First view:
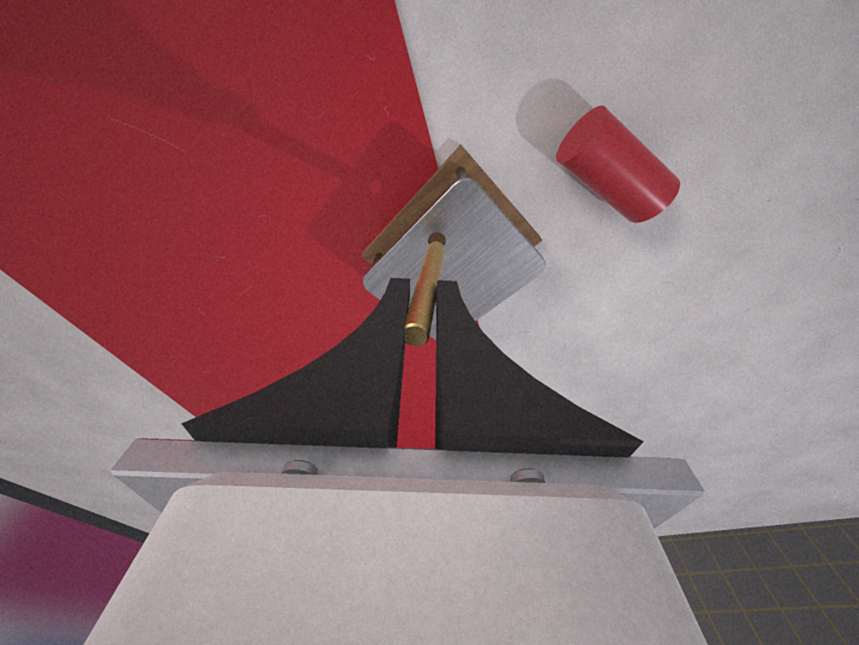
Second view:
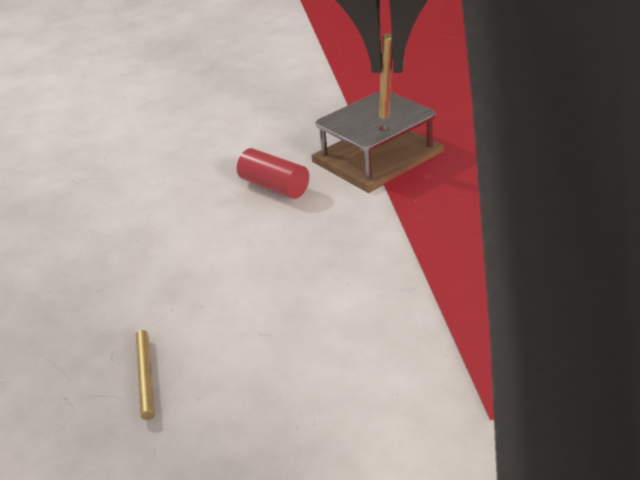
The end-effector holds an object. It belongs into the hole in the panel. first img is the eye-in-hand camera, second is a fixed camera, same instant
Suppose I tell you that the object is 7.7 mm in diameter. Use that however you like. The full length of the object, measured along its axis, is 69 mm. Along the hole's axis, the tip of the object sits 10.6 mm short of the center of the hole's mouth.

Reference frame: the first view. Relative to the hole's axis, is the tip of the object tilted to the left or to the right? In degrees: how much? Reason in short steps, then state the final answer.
Tip at (436, 249)
50 mm back along its center line: (423, 302)
If it were straight, that would be at (436, 320)
The difference has a component of 13.3 px to the left
At about 3.07 px/mm, that's 13.3 / 3.07 = 4.3 mm
Its tail end leans asin(4.3 / 50) = 5° that way, so its tip points to the right
Answer: Right, 5°

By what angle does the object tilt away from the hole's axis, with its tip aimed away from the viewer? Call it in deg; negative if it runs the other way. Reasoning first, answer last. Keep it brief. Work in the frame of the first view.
If it were straight, the object would be seen about 27° from end-on
It's seen about 20° from end-on
Its tail end leans 27 - 20 = 7° toward the viewer, so its tip points away from the viewer
Answer: 7

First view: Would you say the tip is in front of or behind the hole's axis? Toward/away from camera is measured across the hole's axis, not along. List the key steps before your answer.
The first view: tip at (436, 249), hole at (436, 240)
The second view: tip at (383, 116), hole at (384, 128)
Let g be the gap along the axis, d the offset away from the first view's camera, and s the offset to the right in the first view
s ≈ -0.3 mm
In the first view it looks 3.8 mm out along the axis: 0.43 g + 0.9 d = 3.8
In the second view it looks 8.9 mm out along the axis: 0.88 g + 0.48 d + 0.03 s = 8.9
Solving: g = 10.6 mm, d = -0.8 mm
Answer: In front
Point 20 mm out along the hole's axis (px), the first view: (437, 261)
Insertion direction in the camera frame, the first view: [0.01, -0.64, 0.77]
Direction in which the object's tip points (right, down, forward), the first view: [0.10, -0.53, 0.84]
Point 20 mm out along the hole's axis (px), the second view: (383, 105)
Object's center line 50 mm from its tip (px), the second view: (386, 59)
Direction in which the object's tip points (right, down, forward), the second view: [0.01, 0.72, 0.70]
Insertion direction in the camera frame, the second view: [0.09, 0.80, 0.59]
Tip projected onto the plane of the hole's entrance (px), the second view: (384, 129)
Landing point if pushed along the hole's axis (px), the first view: (436, 239)
